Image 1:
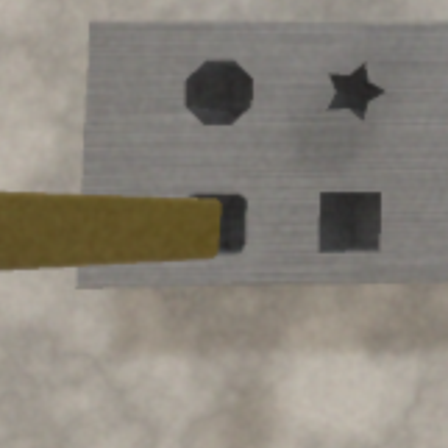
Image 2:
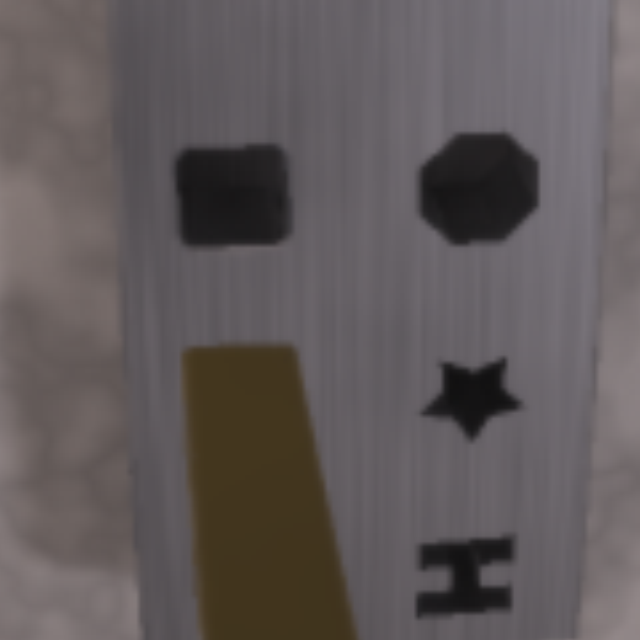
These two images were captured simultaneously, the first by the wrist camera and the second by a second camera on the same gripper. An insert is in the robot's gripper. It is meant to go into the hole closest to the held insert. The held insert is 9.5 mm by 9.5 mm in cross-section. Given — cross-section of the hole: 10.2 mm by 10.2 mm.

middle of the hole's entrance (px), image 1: (213, 224)
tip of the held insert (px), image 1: (188, 229)
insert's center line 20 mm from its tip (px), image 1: (105, 230)
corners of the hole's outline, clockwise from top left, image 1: (184, 195), (244, 194), (242, 252), (182, 253)
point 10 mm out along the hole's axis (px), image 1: (180, 225)
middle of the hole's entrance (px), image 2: (232, 199)
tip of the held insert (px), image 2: (240, 393)
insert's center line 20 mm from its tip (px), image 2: (259, 529)
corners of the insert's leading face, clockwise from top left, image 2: (180, 346), (297, 342), (298, 438), (184, 442)
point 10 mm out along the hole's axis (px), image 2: (236, 245)
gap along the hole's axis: 22.2 mm
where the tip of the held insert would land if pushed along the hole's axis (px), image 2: (231, 276)
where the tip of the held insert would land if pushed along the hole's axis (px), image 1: (261, 225)
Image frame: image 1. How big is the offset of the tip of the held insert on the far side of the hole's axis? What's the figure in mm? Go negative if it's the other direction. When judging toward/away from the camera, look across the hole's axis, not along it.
-8.1
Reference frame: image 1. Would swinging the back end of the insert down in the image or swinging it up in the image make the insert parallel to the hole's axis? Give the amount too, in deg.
1 degree down
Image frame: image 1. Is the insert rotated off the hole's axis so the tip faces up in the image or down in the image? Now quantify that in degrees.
1 degree down
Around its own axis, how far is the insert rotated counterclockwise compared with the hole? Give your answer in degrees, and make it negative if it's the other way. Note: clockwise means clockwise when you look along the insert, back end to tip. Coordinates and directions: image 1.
0
